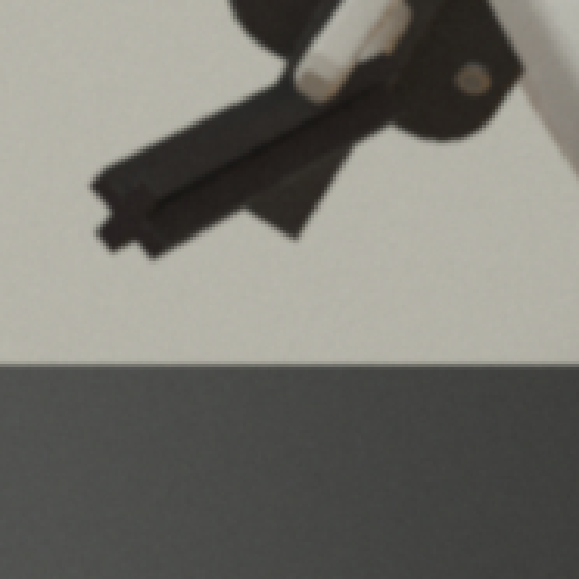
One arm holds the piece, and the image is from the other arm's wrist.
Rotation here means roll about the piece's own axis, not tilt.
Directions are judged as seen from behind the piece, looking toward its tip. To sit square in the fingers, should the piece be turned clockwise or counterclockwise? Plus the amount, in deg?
10 degrees clockwise
